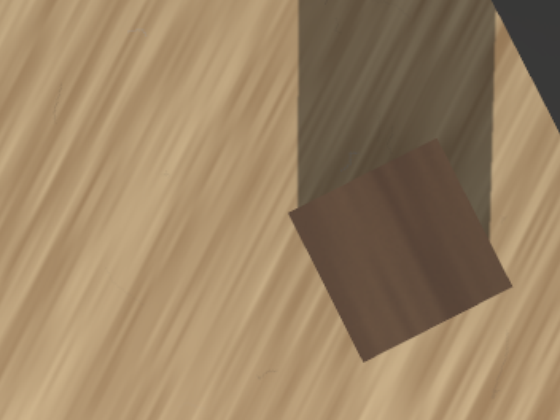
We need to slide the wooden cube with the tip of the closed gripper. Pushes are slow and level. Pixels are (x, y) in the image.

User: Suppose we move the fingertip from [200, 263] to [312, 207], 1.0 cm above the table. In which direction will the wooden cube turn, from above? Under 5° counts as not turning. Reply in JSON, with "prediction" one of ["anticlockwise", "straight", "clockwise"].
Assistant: {"prediction": "clockwise"}
